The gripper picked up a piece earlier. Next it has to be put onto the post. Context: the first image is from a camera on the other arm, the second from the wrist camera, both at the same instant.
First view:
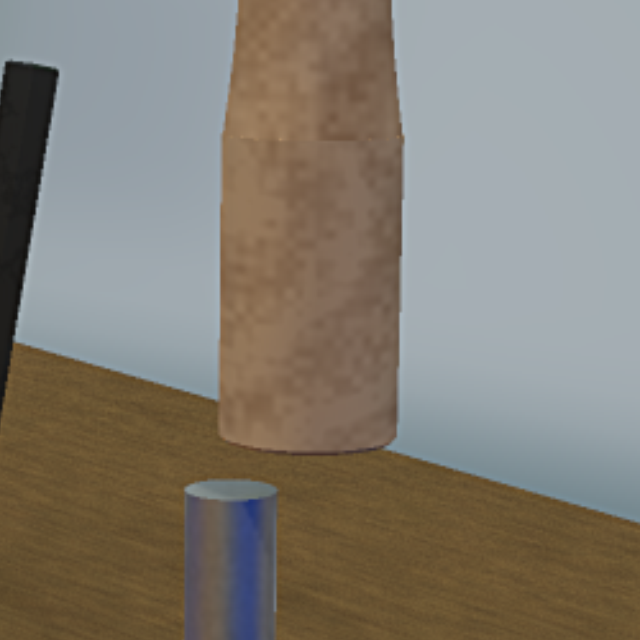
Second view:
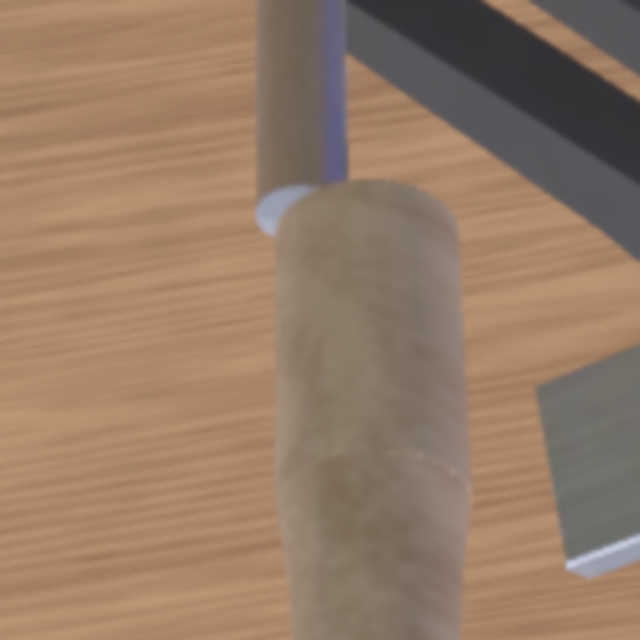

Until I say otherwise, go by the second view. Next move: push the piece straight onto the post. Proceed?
Not yet. Move the piece 4 mm to the left and 3 mm away from the viewer. Then push it straight on.
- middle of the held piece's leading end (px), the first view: (307, 437)
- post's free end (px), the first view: (231, 489)
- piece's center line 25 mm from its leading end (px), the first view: (313, 64)
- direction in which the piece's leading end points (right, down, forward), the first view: [-0.01, 0.99, 0.17]
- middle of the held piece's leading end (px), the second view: (366, 231)
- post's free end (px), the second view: (302, 214)
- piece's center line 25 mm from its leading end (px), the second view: (375, 569)
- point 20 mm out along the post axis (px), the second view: (304, 472)
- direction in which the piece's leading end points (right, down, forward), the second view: [-0.02, -0.79, 0.62]
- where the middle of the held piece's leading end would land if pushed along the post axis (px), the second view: (365, 186)
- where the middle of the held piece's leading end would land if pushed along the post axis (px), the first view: (306, 491)
